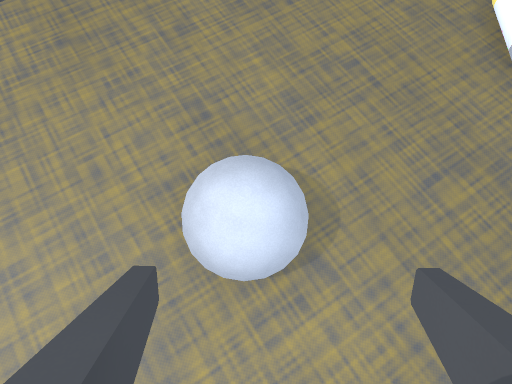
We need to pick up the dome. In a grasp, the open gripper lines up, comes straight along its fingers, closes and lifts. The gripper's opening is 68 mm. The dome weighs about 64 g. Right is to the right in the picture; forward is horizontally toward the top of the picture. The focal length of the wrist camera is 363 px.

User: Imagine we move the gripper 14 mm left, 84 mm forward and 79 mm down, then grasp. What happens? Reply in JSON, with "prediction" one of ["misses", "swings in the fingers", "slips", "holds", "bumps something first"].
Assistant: {"prediction": "slips"}

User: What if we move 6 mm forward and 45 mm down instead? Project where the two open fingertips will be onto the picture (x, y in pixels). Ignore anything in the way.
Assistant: (185, 289) and (362, 290)

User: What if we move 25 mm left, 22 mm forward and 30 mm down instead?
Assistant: (113, 237) and (299, 239)

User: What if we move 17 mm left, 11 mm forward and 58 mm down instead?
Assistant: (150, 283) and (311, 284)

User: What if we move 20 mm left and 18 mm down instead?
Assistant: (107, 294) and (327, 295)
